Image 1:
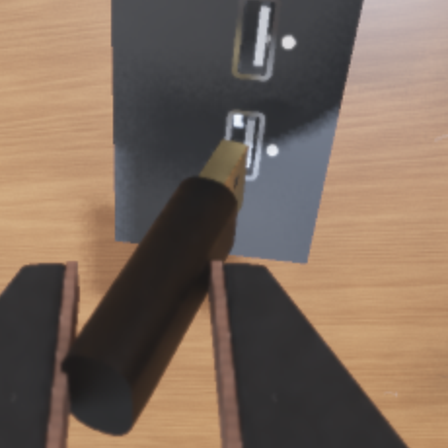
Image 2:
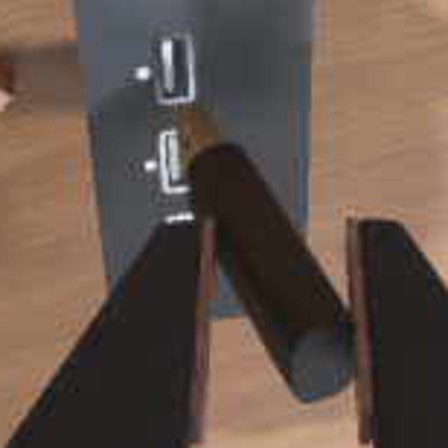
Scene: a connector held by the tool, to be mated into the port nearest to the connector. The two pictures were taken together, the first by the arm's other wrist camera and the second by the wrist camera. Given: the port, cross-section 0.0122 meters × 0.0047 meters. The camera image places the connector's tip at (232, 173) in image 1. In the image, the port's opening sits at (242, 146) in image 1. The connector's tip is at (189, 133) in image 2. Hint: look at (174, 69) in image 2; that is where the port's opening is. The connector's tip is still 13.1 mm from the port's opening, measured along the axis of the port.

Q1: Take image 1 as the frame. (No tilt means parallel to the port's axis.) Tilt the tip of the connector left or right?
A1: Left
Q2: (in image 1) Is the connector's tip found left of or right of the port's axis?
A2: left
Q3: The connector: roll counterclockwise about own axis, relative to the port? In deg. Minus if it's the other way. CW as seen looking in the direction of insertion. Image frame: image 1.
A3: 1
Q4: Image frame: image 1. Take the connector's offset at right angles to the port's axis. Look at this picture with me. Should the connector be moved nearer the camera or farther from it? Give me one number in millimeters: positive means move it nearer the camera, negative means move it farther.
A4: -3 mm
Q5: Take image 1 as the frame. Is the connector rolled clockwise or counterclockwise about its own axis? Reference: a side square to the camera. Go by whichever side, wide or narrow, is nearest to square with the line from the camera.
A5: counterclockwise
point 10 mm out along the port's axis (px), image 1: (238, 179)
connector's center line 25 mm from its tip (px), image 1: (175, 268)
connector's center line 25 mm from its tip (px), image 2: (249, 234)
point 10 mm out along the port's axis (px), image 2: (180, 105)
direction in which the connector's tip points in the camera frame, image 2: [-0.39, -0.53, 0.75]
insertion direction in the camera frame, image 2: [-0.16, -0.58, 0.80]
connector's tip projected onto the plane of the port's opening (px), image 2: (180, 84)
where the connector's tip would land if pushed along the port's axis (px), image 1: (239, 129)
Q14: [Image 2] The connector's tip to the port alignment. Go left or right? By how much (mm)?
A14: 1 mm left
